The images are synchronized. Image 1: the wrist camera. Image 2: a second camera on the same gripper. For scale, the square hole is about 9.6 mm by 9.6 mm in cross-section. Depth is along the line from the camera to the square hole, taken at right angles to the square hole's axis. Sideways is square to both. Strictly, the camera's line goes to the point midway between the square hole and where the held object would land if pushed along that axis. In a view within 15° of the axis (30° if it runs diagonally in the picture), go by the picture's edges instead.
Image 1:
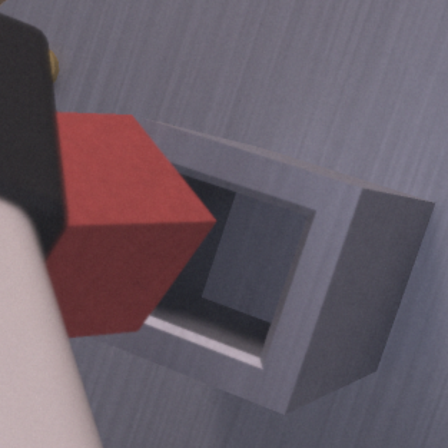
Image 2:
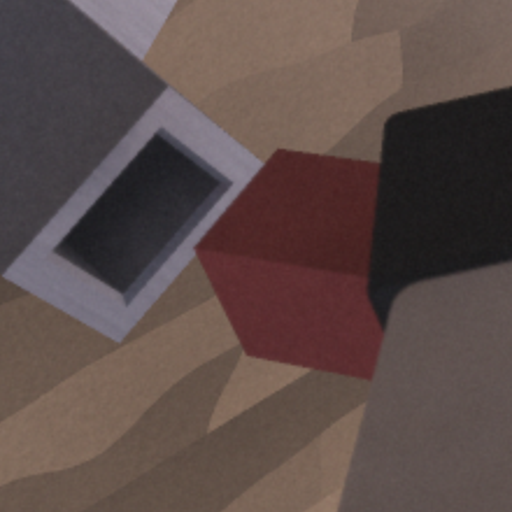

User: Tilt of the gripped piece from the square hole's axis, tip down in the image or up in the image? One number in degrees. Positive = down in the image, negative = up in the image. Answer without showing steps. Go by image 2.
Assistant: 24
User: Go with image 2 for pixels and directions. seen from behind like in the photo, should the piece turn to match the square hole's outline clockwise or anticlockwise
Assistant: anticlockwise
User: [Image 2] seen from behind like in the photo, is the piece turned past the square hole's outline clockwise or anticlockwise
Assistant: clockwise
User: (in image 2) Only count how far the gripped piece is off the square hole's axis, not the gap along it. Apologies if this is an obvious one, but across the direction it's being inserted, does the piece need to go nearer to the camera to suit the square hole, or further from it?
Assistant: nearer
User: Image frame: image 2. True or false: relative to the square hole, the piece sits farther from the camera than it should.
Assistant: True
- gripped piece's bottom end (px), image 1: (139, 222)
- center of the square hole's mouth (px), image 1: (211, 262)
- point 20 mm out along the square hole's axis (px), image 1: (104, 266)
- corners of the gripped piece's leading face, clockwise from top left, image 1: (135, 114), (220, 221), (142, 331), (66, 224)
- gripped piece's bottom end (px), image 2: (257, 251)
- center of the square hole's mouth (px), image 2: (143, 219)
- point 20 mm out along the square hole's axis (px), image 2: (351, 405)
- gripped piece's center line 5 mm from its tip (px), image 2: (320, 261)
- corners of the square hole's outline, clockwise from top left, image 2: (159, 135), (225, 186), (127, 299), (54, 254)
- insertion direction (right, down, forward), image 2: [-0.73, -0.51, 0.44]
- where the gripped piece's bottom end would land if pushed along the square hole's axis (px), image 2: (186, 189)
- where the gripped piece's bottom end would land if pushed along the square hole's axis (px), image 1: (174, 224)
